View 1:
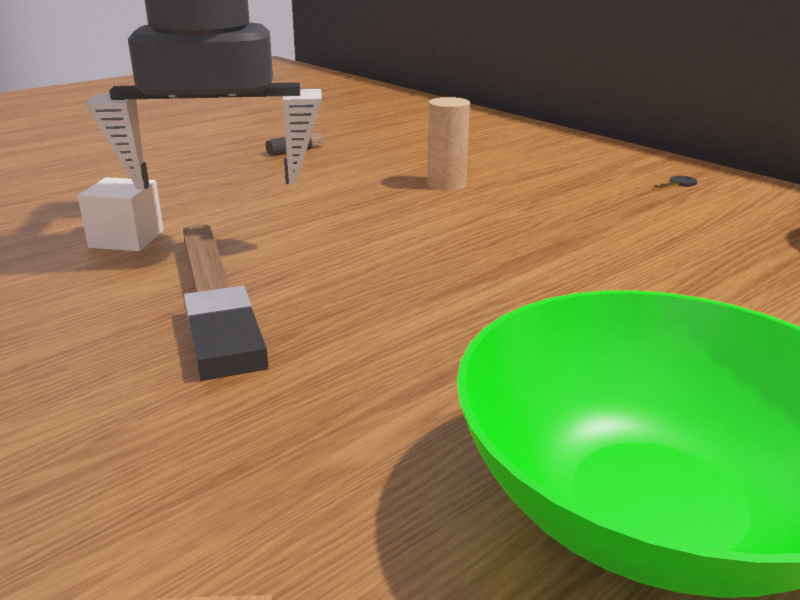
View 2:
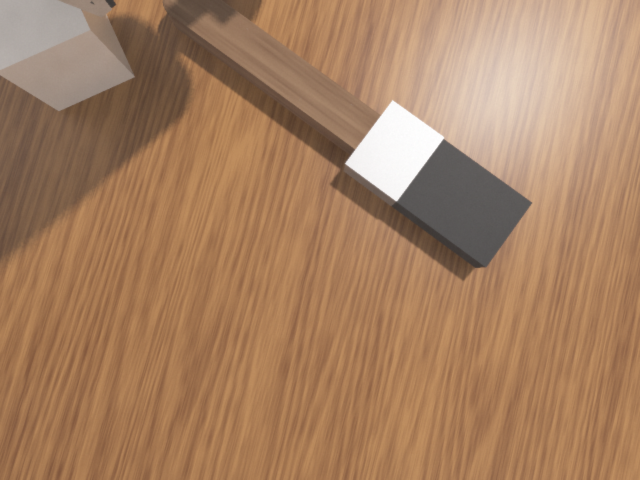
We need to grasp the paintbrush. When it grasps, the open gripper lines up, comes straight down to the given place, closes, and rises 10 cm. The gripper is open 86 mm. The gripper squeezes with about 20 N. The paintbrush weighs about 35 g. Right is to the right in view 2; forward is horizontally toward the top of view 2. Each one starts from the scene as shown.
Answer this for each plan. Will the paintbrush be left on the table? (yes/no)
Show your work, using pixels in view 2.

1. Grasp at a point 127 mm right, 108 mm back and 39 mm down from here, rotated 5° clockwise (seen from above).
Open fingertips: [447, 299] and [610, 182]
Their height above the table: 6 mm
Way in: clear.
The fingers overlap it by 5 mm from their tips.
They only catch its edge, so the first finger pushes it aside.
Answer: yes

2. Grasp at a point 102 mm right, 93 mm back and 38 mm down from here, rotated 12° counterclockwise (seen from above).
Open fingertips: [408, 286] and [529, 127]
Their height above the table: 6 mm
Way in: clear.
The fingers overlap it by 6 mm from their tips.
Width at the pads: 32 mm
Once gripped, the pads press on it head-on.
Weight: about 35 g
Center of mass: [357, 130], 58 mm horizontally from the middle of where it's gripped
The pads can hold that.
Answer: no

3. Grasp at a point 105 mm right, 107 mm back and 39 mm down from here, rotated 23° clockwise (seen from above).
Open fingertips: [380, 269] and [572, 207]
Their height above the table: 6 mm
Way in: clear.
The fingers overlap it by 6 mm from their tips.
They meet a corner or a slope.
That's too steep for friction to hold.
Answer: yes

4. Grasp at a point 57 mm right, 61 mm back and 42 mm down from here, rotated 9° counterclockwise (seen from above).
Open fingertips: [296, 207] and [423, 61]
Their height above the table: 2 mm
Way in: clear.
The fingers overlap it by 10 mm from their tips.
Width at the pads: 31 mm
Once gripped, the pads press on it head-on.
Weight: about 35 g
Center of mass: [357, 130], 3 mm horizontally from the middle of where it's gripped
The pads can hold that.
Answer: no

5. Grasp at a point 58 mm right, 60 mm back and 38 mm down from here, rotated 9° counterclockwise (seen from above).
Open fingertips: [298, 203] and [428, 54]
Their height above the table: 6 mm
Way in: clear.
The fingers overlap it by 7 mm from their tips.
Width at the pads: 27 mm
Once gripped, the pads press on it head-on.
Weight: about 35 g
Center of mass: [357, 130], 4 mm horizontally from the middle of where it's gripped
The pads can hold that.
Answer: no

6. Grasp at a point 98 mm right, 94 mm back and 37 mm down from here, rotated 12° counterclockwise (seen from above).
Open fingertips: [399, 288] and [521, 128]
Their height above the table: 7 mm
Way in: clear.
The fingers overlap it by 5 mm from their tips.
Width at the pads: 32 mm
Once gripped, the pads press on it head-on.
Weight: about 35 g
Center of mass: [357, 130], 55 mm horizontally from the middle of where it's gripped
The pads can hold that.
Answer: no

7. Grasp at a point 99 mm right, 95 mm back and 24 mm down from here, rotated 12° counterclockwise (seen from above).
Open fingertips: [408, 292] and [539, 119]
Their height above the table: 20 mm
Way in: clear.
Between the pads: nothing. They close 8 mm short of it.
Answer: yes

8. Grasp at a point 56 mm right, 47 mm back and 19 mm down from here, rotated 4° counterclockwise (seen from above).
Open fingertips: [285, 155] and [444, 3]
Their height above the table: 26 mm
Way in: clear.
Between the pads: nothing. They close 14 mm short of it.
Answer: yes
